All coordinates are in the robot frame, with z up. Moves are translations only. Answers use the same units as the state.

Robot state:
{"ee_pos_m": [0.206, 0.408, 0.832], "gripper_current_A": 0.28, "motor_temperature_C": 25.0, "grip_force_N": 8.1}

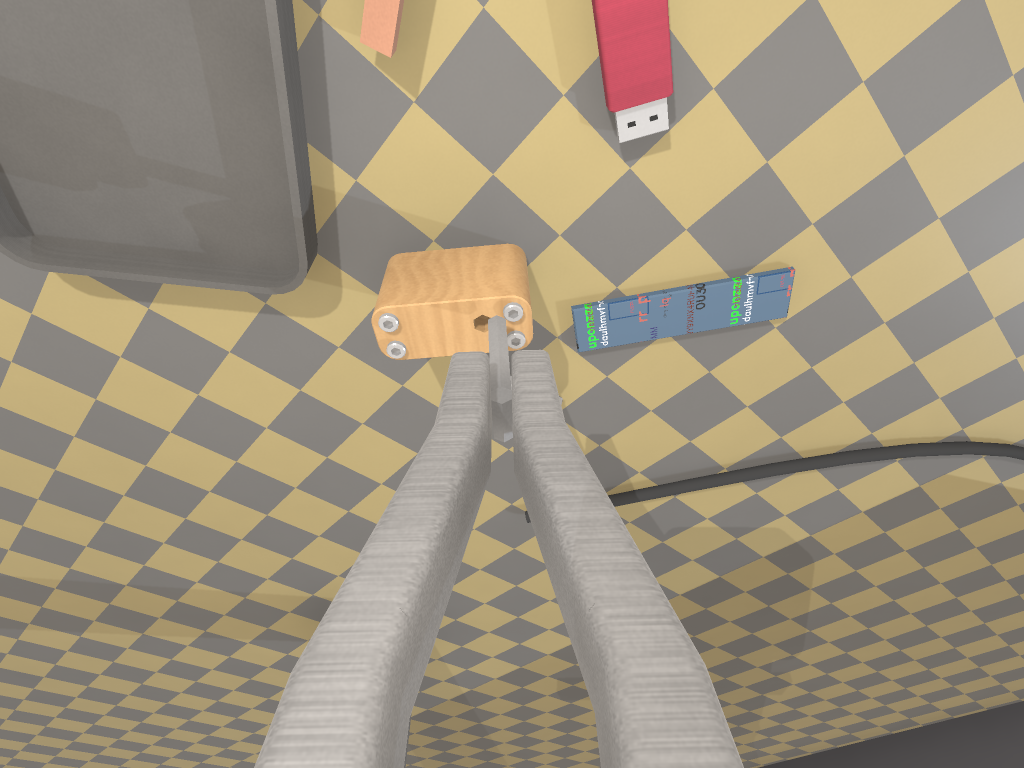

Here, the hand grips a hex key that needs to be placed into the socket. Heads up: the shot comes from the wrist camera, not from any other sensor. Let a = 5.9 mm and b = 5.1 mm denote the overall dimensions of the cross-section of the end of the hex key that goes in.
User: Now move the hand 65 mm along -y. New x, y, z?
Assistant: [0.206, 0.343, 0.832]
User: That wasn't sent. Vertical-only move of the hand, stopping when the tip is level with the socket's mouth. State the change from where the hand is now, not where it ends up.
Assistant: [0.000, 0.000, -0.004]
